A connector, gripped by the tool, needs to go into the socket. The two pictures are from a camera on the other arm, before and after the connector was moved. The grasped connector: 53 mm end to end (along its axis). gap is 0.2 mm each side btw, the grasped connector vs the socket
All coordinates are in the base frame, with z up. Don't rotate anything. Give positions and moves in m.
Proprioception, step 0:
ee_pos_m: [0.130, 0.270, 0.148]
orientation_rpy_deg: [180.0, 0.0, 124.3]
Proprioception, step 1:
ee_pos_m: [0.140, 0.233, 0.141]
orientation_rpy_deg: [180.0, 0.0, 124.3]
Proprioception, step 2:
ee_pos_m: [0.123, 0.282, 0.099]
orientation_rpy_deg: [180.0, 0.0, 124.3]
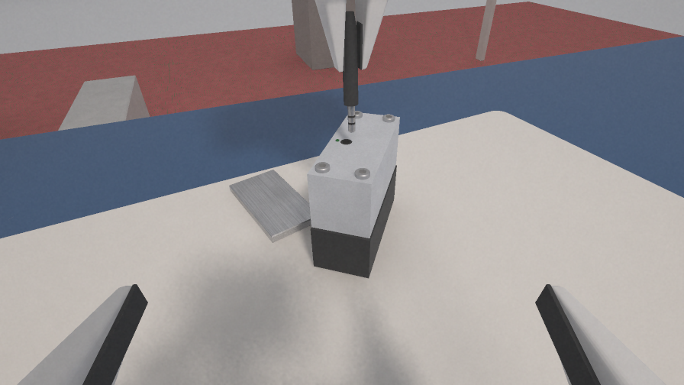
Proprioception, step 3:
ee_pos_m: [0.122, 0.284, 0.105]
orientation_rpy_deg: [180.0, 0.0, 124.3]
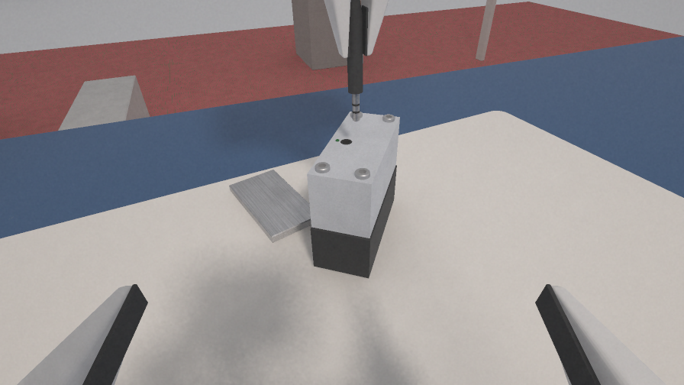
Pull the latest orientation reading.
[180.0, 0.0, 124.3]
